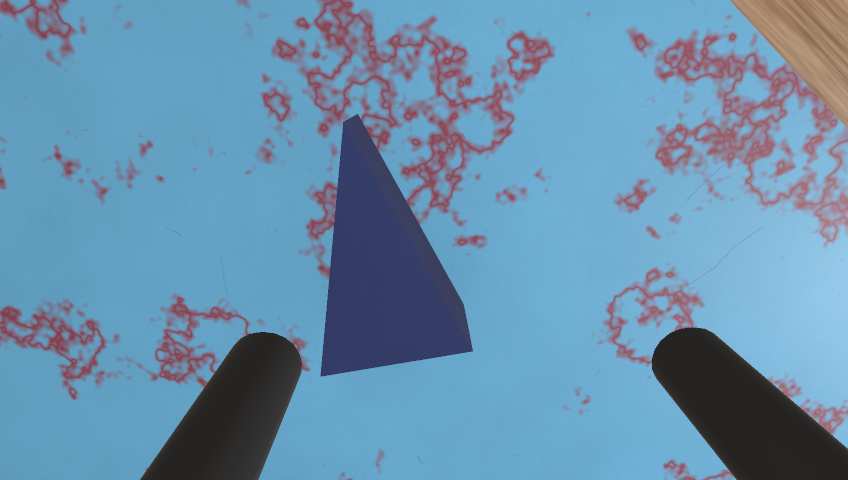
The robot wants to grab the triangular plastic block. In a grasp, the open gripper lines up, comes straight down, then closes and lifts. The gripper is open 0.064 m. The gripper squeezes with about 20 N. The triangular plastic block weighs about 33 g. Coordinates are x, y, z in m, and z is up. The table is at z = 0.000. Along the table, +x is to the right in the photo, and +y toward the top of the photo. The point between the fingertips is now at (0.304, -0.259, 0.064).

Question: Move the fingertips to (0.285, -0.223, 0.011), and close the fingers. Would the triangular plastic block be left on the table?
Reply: No
